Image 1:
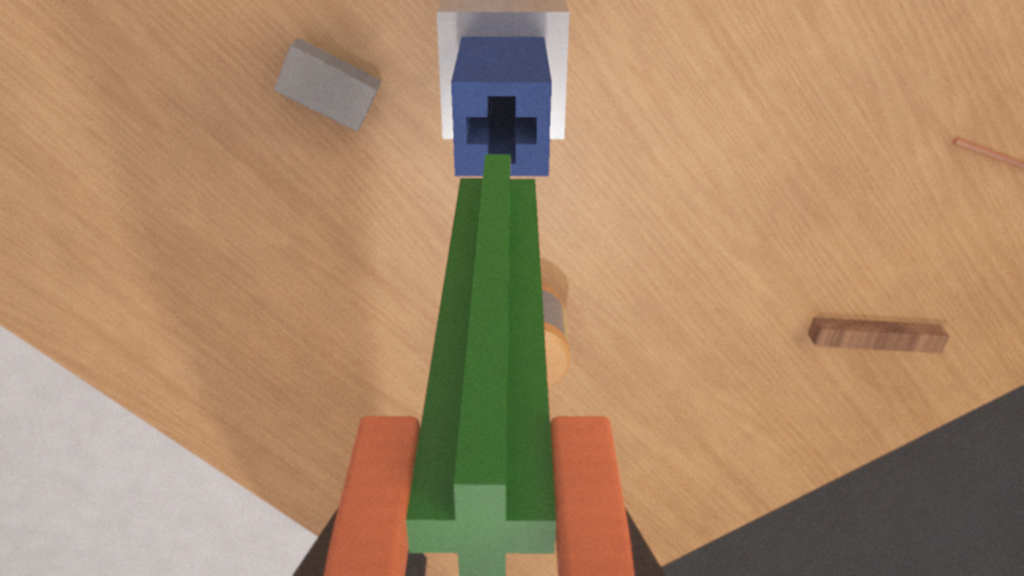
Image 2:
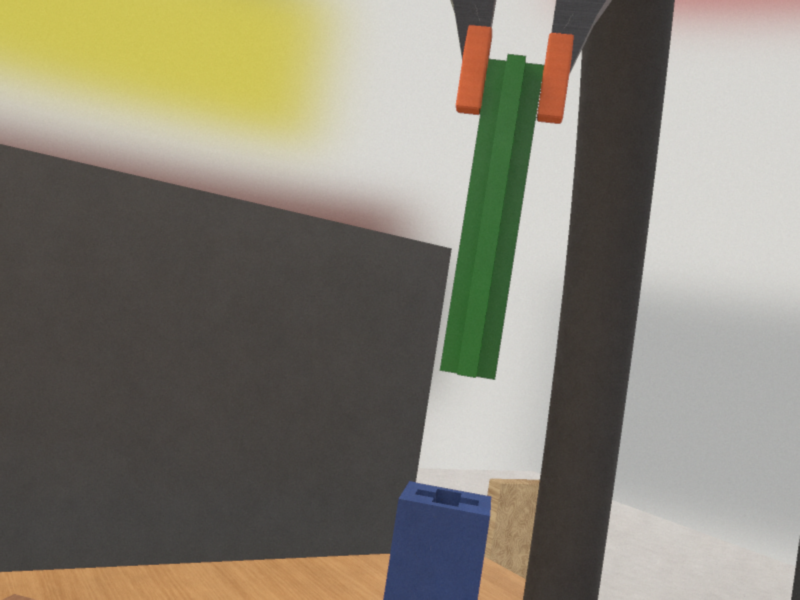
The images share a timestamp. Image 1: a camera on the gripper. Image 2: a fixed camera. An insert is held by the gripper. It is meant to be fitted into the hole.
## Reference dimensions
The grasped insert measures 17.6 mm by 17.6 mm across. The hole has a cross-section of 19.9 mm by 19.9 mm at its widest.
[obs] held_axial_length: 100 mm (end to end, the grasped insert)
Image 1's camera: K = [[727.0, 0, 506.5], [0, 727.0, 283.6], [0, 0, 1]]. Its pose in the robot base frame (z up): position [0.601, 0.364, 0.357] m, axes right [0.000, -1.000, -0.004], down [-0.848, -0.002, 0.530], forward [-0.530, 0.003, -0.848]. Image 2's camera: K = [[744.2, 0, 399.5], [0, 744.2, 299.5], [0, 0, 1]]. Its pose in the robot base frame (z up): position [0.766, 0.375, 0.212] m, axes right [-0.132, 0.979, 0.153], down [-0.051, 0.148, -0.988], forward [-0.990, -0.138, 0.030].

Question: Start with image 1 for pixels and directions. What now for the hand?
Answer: It's lined up and straight, so guide it straight in.
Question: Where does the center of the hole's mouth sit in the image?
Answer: [501, 130]
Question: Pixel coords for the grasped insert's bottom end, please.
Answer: [497, 189]
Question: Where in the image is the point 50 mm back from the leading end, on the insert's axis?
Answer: [492, 305]
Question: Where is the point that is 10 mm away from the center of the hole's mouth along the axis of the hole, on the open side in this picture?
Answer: [501, 143]
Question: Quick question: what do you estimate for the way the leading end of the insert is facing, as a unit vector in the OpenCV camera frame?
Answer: [0.01, -0.52, 0.85]
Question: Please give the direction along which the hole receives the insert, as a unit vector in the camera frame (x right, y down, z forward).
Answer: [0.00, -0.53, 0.85]
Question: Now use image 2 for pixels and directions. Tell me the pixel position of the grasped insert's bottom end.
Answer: [467, 374]
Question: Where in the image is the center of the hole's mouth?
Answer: [447, 497]
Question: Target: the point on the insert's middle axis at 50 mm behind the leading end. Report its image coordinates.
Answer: [492, 219]
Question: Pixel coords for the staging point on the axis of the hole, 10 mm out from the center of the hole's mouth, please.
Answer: [452, 465]
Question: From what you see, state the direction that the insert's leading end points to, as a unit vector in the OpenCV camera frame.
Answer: [-0.16, 0.99, -0.02]
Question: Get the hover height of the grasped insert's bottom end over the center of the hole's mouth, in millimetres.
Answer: 39.0 mm
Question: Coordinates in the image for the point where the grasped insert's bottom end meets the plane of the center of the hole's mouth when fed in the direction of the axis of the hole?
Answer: [448, 497]
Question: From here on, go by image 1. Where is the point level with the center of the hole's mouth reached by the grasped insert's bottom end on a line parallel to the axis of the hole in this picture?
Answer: [499, 131]
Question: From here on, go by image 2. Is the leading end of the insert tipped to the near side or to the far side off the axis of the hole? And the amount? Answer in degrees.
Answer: 0 degrees
